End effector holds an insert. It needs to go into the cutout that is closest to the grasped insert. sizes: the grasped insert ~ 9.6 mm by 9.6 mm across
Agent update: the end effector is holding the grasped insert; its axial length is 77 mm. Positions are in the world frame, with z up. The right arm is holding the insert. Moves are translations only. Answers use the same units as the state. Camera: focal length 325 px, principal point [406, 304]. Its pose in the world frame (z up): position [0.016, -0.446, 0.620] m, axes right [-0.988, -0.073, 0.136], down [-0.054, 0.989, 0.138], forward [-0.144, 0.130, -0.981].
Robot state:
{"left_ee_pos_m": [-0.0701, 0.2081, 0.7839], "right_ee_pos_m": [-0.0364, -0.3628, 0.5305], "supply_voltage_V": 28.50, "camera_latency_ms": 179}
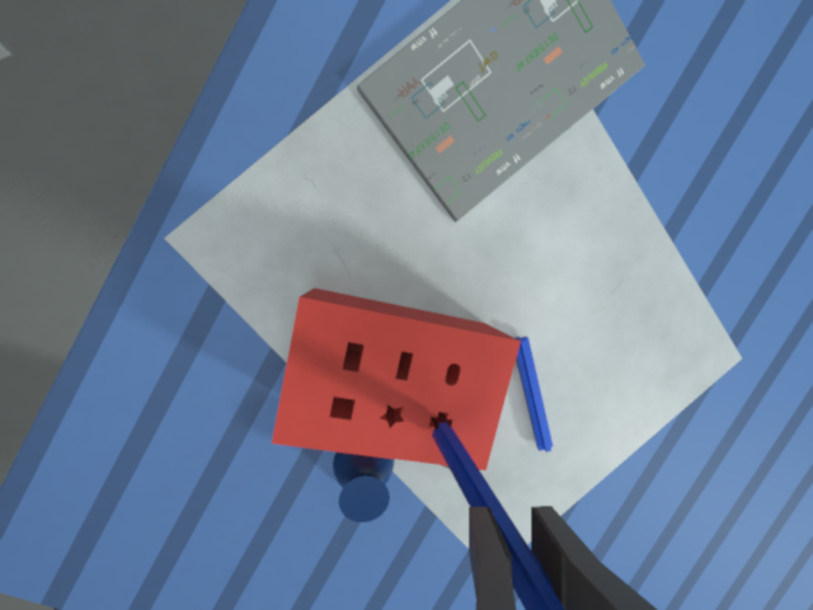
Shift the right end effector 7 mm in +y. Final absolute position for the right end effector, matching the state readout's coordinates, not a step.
[-0.0364, -0.3558, 0.5305]

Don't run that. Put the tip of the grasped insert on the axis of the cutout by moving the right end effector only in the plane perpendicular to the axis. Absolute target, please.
[-0.0368, -0.3649, 0.5305]
